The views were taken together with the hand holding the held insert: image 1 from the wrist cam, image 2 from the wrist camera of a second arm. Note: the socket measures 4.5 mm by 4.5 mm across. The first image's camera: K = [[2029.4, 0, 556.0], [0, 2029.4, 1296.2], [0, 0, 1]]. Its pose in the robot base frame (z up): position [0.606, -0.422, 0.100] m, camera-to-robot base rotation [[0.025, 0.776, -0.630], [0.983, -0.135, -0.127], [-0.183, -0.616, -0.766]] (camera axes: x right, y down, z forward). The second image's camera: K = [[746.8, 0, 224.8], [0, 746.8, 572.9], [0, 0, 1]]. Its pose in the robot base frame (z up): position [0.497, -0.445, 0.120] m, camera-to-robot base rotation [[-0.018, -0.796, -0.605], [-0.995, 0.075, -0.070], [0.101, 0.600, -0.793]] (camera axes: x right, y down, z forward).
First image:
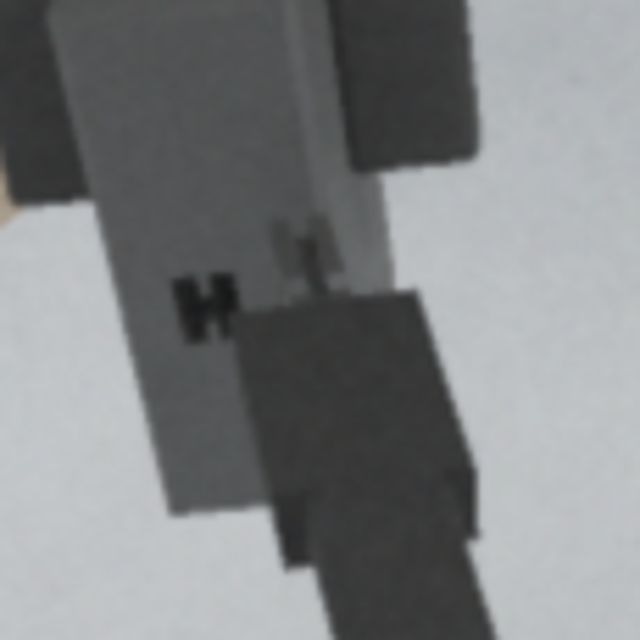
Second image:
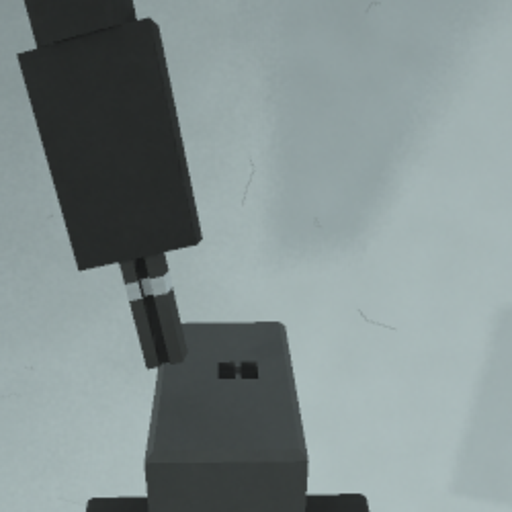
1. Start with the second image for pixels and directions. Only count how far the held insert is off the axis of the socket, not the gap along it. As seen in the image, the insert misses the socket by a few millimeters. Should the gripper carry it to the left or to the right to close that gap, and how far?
To the right, 7.7 mm
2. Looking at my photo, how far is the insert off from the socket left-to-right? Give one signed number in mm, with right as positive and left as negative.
-7.7 mm
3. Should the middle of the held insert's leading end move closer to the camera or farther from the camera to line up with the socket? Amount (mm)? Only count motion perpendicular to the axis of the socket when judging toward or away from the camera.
farther, 4.5 mm
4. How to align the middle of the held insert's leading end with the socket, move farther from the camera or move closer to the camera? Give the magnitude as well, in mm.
farther, 4.5 mm
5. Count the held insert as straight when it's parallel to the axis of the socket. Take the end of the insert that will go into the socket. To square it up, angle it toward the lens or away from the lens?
Away from the lens
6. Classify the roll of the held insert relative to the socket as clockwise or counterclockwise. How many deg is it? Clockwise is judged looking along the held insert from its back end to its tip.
clockwise, 4 deg
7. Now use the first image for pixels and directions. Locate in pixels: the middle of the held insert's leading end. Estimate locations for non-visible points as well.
(301, 245)
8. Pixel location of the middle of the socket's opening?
(208, 308)
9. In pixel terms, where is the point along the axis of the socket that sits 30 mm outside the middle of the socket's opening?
(159, 521)
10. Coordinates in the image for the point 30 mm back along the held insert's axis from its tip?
(382, 532)
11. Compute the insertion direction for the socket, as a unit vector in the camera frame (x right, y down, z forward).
[-0.02, -0.75, 0.67]
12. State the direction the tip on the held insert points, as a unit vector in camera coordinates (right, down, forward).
[-0.22, -0.83, 0.51]
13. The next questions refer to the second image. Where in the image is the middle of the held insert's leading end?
(167, 361)
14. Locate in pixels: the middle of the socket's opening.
(238, 370)
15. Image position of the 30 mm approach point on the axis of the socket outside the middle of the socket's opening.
(237, 51)
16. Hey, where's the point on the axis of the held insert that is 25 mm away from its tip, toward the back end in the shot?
(101, 88)
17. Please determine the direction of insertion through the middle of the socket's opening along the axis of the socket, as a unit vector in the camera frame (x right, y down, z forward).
[0.01, 0.77, 0.64]
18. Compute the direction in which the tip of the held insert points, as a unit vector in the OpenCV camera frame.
[0.21, 0.86, 0.47]
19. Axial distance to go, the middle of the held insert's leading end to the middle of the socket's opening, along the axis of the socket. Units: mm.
3.3 mm
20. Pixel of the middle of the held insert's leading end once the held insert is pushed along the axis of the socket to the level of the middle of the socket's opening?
(169, 390)
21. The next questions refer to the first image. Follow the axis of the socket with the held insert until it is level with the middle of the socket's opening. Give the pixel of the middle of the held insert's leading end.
(304, 225)
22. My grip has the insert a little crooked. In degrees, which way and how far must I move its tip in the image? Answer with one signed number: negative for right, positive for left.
-15°
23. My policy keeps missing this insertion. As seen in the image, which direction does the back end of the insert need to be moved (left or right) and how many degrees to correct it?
Left, 15 degrees
